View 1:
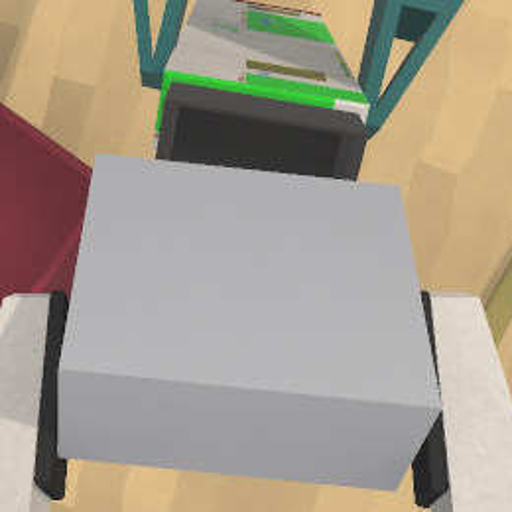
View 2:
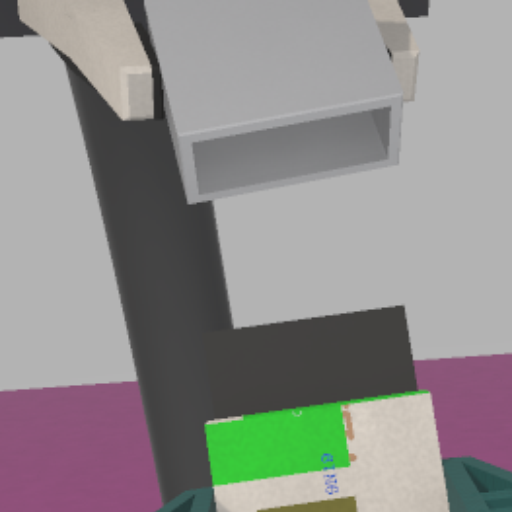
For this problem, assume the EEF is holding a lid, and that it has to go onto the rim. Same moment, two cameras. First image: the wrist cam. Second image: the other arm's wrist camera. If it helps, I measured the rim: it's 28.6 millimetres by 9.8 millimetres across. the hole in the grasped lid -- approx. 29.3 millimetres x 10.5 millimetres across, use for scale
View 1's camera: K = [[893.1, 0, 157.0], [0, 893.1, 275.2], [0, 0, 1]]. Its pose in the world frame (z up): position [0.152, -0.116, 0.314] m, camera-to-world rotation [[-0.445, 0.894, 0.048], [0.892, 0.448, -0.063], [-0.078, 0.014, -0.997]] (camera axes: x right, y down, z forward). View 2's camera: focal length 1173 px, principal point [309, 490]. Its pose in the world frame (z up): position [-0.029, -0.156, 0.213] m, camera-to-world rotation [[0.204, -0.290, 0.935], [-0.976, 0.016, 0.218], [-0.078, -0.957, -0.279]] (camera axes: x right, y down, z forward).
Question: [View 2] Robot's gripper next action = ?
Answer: Swing the lid's back end 6° right and 22° towards the camera, pivoting on its leading end. Shift the lid 2 mm left and 1 mm towards the camera. Then slide it straight on.
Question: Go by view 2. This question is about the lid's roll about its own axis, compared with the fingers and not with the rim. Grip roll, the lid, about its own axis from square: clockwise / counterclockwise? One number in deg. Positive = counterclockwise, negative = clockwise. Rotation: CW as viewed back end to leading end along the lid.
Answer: -9
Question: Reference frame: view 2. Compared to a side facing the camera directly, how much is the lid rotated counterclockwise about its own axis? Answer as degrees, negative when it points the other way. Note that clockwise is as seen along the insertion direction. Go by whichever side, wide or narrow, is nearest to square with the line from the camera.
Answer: 11
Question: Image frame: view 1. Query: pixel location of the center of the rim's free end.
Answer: [259, 150]
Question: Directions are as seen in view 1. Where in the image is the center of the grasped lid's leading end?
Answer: [238, 215]
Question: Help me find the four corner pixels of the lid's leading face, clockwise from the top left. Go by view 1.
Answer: [95, 151], [399, 184], [366, 273], [91, 244]
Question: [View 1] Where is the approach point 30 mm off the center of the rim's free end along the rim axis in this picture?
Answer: [262, 223]
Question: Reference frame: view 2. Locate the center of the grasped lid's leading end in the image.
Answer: [293, 151]
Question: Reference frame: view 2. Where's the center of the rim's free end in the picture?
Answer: [302, 327]
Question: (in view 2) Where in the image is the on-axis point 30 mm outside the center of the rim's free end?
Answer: [272, 129]
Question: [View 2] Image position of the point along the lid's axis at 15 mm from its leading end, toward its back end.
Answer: [271, 81]
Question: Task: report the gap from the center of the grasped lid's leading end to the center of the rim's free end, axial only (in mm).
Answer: 27
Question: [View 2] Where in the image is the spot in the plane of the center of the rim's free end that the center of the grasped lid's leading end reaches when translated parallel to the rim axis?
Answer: [320, 326]
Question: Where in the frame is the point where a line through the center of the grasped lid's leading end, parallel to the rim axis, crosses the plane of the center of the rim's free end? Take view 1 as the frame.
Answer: [240, 152]
